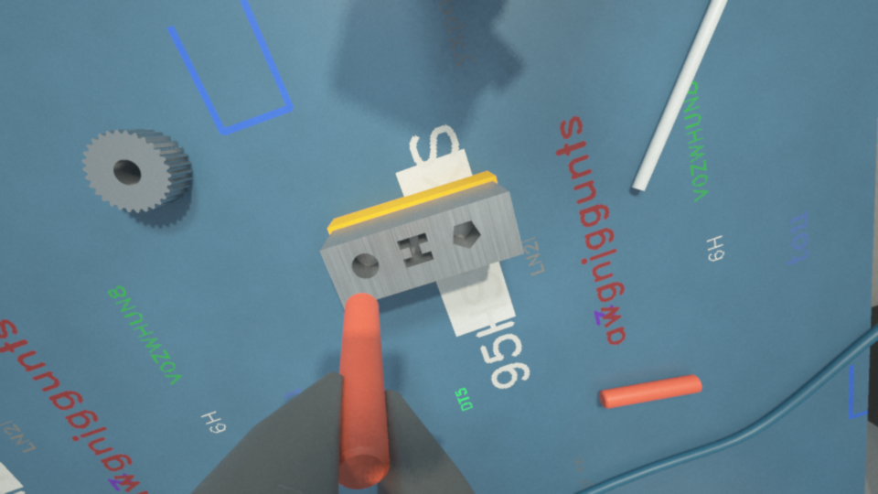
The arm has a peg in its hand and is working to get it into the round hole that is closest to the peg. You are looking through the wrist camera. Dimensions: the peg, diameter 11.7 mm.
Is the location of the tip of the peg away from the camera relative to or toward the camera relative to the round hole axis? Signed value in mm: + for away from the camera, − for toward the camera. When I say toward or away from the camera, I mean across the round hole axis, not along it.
1.7
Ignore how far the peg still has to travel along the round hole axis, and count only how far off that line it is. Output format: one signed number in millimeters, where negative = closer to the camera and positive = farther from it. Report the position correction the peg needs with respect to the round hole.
-1.7
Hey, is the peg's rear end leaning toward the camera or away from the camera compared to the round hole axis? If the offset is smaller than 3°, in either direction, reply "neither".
neither
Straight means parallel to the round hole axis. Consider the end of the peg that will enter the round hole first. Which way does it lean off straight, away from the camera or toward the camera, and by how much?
Toward the camera, 2°
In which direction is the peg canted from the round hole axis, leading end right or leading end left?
left
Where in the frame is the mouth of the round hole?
[365, 266]
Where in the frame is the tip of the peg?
[361, 306]
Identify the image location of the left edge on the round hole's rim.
[352, 263]
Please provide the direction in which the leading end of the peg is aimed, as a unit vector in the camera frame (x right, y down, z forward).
[-0.18, -0.36, 0.91]
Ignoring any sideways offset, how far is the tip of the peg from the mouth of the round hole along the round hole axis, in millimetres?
34.6 mm
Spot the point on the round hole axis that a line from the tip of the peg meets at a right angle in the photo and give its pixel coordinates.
[356, 300]
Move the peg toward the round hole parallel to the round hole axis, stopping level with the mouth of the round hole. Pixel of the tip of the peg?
[369, 270]
